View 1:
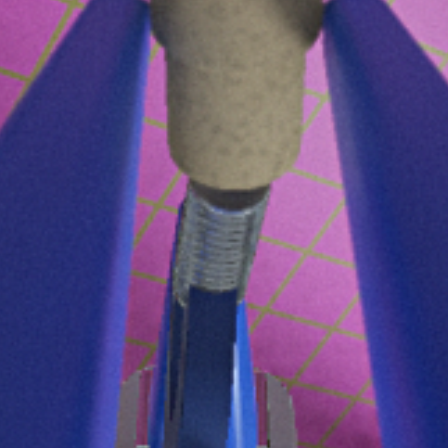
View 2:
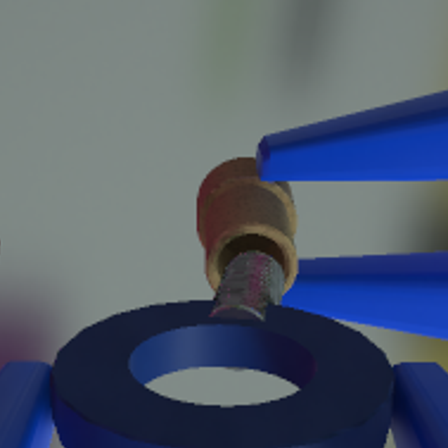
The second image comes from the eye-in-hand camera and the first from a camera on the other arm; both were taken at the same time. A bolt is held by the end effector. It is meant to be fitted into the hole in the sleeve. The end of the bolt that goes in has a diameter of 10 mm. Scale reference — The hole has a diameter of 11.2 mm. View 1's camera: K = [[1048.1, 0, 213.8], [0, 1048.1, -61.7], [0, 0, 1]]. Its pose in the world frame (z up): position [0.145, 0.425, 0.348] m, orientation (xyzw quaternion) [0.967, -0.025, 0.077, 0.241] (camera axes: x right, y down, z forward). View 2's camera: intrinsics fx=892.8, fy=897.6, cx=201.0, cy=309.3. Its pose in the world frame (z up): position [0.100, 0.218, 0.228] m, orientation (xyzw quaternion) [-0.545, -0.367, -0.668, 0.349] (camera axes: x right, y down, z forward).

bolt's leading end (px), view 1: (230, 178)
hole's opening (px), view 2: (251, 267)
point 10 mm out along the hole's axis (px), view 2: (254, 295)
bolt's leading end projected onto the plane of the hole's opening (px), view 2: (252, 265)
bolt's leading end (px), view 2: (254, 279)
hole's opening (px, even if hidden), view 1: (234, 143)
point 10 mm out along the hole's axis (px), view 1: (233, 206)

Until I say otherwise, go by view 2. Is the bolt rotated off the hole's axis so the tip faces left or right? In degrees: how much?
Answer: right, 8.1°

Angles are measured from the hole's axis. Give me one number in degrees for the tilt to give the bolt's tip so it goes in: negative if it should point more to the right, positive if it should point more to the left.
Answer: +8.1°
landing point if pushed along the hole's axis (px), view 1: (231, 144)

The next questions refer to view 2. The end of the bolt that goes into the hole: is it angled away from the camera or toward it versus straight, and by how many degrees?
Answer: Away from the camera, 7.7°

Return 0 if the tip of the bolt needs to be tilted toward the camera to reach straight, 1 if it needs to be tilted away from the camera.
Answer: 0

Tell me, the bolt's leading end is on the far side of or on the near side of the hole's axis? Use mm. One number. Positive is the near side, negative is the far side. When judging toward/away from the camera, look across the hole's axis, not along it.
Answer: 0.3
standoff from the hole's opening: 5.3 mm
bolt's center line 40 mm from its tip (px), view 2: (218, 396)
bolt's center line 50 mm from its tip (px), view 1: (188, 381)

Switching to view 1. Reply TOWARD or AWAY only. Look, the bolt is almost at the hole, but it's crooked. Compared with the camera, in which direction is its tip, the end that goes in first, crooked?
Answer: TOWARD

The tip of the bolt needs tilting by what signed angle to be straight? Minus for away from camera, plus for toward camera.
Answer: -8.9°
